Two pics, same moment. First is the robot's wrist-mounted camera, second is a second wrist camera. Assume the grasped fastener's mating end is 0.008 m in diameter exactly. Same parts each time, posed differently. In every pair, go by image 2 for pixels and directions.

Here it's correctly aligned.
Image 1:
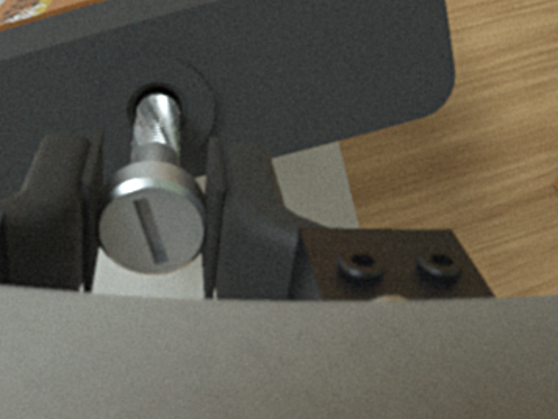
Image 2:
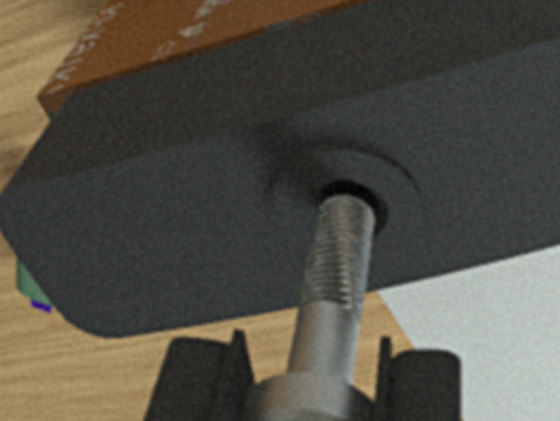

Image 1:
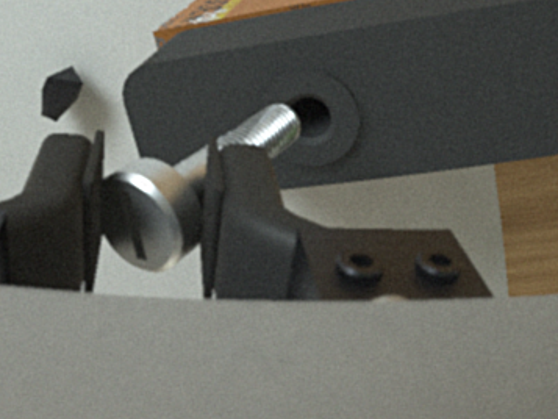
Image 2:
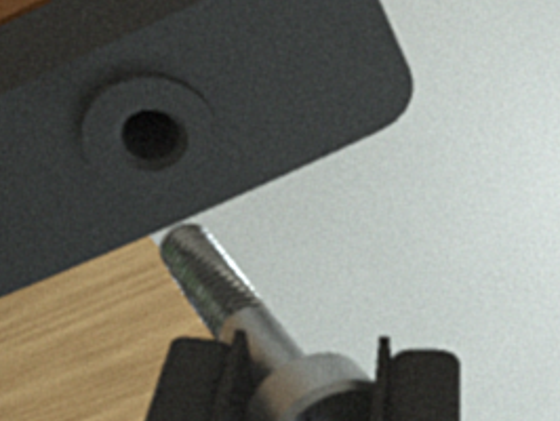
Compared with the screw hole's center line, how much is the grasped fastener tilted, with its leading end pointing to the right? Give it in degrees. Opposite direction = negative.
-18
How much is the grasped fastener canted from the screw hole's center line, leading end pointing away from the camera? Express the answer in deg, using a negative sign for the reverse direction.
4
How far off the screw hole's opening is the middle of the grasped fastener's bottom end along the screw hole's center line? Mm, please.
19.0 mm
